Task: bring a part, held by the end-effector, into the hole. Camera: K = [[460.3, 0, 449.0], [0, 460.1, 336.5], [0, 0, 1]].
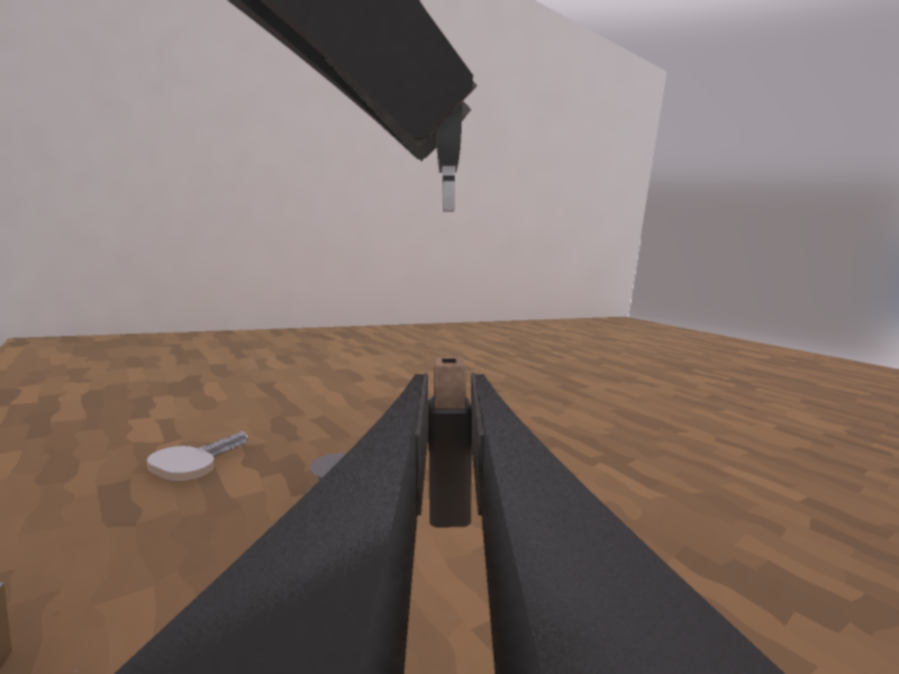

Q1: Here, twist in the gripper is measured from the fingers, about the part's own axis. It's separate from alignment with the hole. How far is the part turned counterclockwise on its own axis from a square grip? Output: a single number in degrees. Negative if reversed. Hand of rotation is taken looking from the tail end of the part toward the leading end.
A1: 0

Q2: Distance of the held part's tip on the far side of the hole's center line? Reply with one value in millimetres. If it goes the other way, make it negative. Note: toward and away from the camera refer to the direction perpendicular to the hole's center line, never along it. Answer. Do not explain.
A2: 0

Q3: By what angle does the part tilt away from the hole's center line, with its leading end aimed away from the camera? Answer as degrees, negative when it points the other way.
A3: 0

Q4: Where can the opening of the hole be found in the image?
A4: x=449, y=360

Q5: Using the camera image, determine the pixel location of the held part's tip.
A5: x=448, y=211

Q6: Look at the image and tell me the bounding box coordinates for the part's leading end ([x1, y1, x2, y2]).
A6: [442, 210, 455, 212]

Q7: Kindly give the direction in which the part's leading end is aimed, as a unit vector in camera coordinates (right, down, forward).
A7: [0.00, 0.99, 0.16]

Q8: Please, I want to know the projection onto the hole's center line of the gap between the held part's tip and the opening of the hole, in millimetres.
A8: 36 mm

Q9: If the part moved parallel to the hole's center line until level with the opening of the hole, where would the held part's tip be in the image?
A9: x=449, y=360

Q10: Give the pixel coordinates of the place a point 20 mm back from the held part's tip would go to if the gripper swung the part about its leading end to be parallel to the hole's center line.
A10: x=448, y=121

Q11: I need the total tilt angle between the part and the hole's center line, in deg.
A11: 0°
